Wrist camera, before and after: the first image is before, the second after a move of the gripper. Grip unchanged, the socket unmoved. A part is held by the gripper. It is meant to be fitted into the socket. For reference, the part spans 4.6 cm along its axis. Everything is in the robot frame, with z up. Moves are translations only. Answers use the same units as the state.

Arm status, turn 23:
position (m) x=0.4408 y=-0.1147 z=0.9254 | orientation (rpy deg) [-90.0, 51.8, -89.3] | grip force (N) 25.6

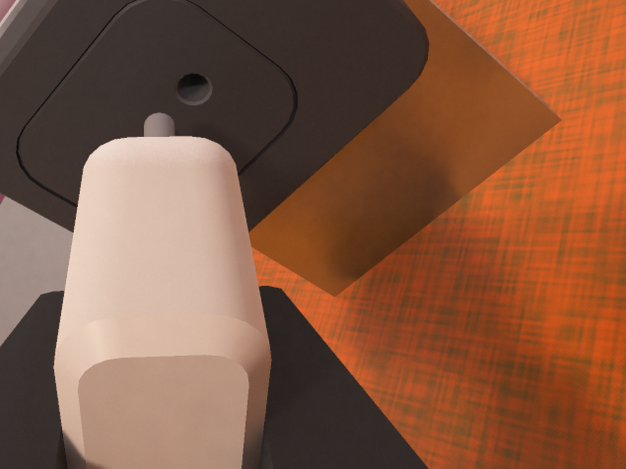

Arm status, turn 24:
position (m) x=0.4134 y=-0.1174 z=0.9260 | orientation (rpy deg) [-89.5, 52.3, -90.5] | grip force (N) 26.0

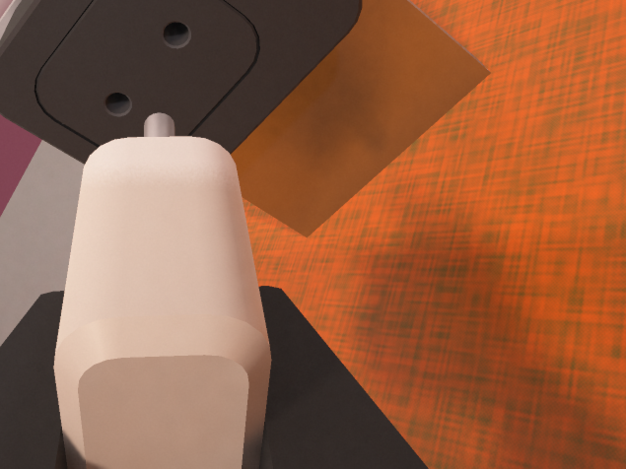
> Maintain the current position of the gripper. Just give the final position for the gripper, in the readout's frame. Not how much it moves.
x=0.4134 y=-0.1174 z=0.9260

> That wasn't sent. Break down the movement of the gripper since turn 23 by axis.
x=-0.0274 y=-0.0027 z=0.0006
